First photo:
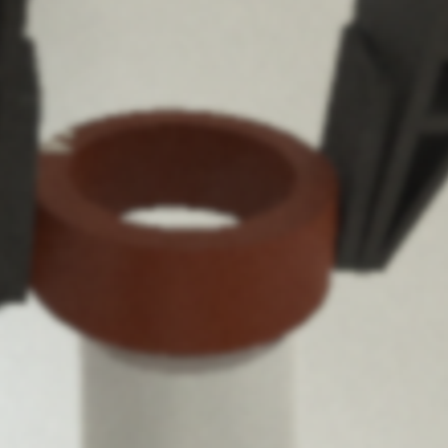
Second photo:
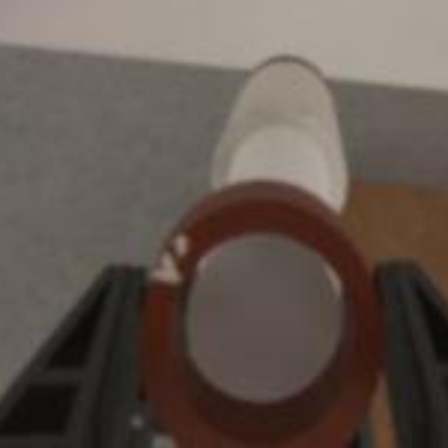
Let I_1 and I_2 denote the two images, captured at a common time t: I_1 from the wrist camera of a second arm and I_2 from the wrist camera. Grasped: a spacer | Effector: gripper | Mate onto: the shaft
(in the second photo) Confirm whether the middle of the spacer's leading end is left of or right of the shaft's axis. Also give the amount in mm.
Left, 0.6 mm

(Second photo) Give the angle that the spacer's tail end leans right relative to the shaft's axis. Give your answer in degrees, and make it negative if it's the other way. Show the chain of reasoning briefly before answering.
Leading end at [261, 302]
10 mm back along its center line: [261, 341]
If it were straight, that would be at [256, 342]
The difference has a component of 4.7 px right
At about 9.31 px/mm, that's 4.7 / 9.31 = 0.5 mm
Its tail end leans asin(0.5 / 10) = 3° that way, so its leading end points left
Answer: 3

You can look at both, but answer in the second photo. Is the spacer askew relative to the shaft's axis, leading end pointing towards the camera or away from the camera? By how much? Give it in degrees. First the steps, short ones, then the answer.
Leading end at [261, 302]
10 mm back along its center line: [261, 341]
If it were straight, that would be at [256, 342]
The difference has a component of 0.8 px towards the camera
At about 10.74 px/mm, that's 0.8 / 10.74 = 0.1 mm
Its tail end leans asin(0.1 / 10) = 1° that way, so its leading end points away from the camera
Answer: Away, 1 deg

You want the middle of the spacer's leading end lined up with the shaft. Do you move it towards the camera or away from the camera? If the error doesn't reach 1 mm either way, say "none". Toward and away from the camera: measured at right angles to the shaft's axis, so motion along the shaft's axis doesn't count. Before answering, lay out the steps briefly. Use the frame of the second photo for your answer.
The second photo: leading end at [261, 302], shaft at [264, 319]
The first photo: leading end at [178, 265], shaft at [188, 303]
Let g be the gap along the axis, d the offset away from the second photo's camera, and s the offset to the right in the second photo
s ≈ -0.6 mm
In the second photo it looks -1.6 mm out along the axis: 0.36 g + 0.93 d + 0.01 s = -1.6
In the first photo it looks 3.0 mm out along the axis: 0.85 g - 0.52 d + 0.05 s = 3.0
Solving: g = 2.0 mm, d = -2.5 mm
Answer: Away
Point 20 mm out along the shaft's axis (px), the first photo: [186, 78]
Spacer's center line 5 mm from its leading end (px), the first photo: [181, 210]
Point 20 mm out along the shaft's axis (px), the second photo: [255, 410]
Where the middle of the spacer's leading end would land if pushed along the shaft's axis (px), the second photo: [262, 295]
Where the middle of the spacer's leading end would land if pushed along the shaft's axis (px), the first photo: [178, 287]
